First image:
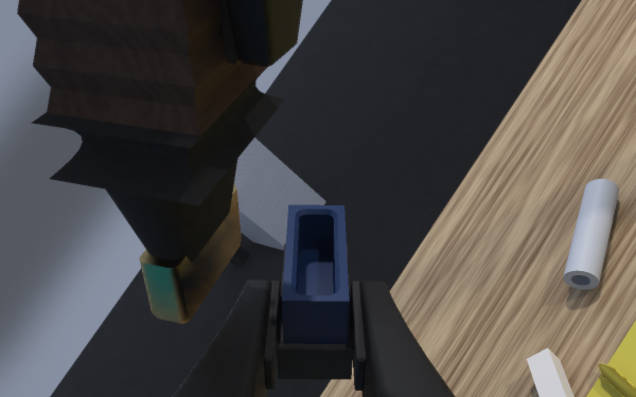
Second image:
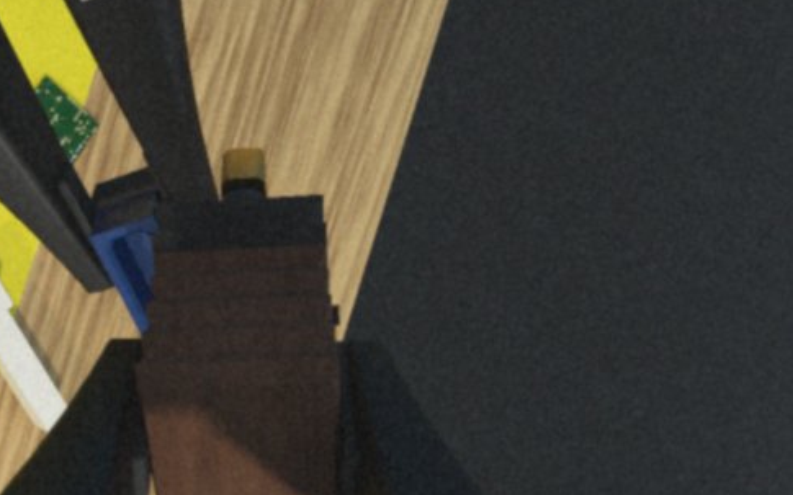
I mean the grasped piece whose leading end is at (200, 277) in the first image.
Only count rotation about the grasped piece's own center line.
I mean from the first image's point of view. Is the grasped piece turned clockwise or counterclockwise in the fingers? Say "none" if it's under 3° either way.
counterclockwise
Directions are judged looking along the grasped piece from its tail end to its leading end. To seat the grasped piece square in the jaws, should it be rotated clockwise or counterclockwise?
clockwise
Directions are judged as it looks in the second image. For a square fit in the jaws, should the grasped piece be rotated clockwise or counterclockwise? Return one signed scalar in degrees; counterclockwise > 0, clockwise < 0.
-4
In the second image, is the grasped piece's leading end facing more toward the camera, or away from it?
away
